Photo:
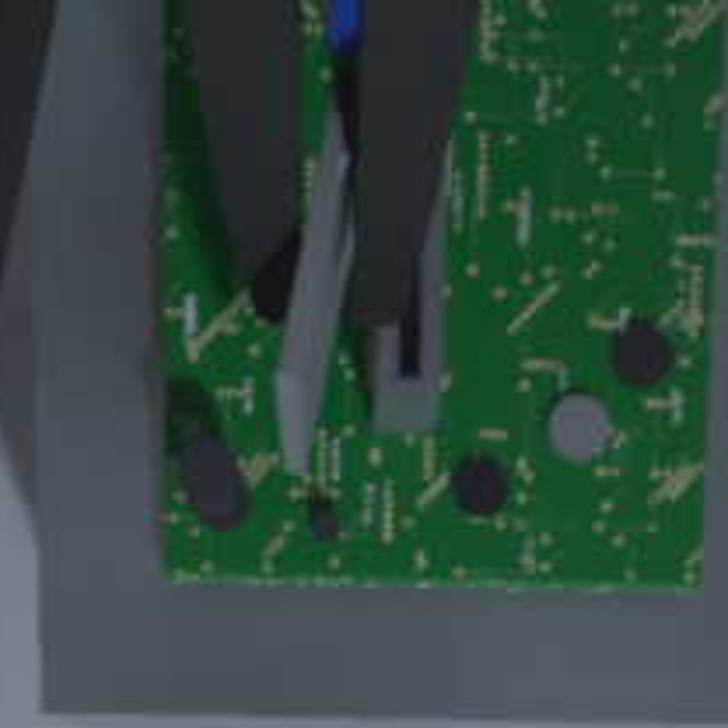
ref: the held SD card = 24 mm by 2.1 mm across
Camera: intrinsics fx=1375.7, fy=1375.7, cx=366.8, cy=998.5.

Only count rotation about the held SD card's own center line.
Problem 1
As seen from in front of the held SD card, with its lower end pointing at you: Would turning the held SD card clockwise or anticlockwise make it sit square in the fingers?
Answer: clockwise

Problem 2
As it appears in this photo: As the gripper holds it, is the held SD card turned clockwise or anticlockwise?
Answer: clockwise
